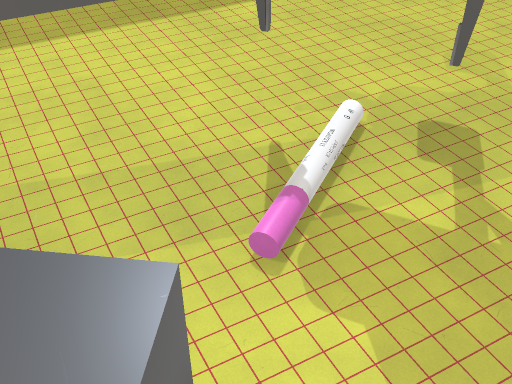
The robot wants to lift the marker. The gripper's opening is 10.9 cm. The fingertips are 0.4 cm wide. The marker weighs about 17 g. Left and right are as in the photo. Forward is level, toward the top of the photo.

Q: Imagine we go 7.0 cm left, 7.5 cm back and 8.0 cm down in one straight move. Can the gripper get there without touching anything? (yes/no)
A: no
